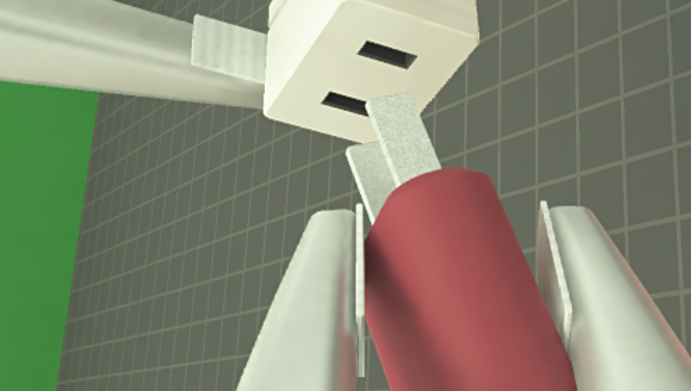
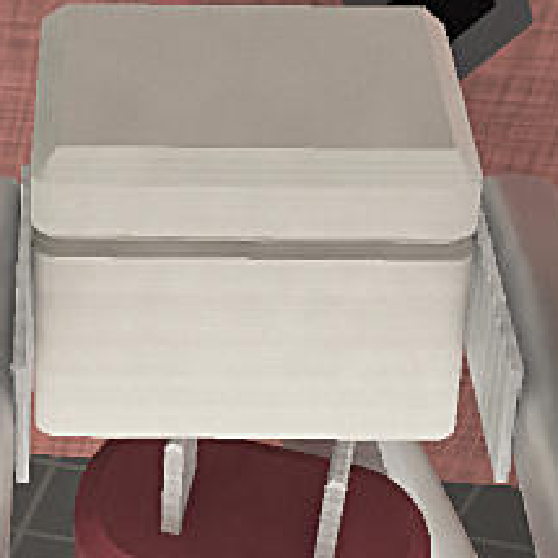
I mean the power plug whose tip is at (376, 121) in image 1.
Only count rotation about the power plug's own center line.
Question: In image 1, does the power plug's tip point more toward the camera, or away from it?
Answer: away

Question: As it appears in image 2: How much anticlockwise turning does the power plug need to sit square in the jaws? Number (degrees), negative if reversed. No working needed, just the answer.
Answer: -14

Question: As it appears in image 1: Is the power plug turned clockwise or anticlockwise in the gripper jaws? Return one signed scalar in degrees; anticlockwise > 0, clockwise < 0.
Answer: -14

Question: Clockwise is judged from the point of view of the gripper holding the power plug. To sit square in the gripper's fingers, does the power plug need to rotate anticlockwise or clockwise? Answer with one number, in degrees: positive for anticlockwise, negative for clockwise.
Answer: 14
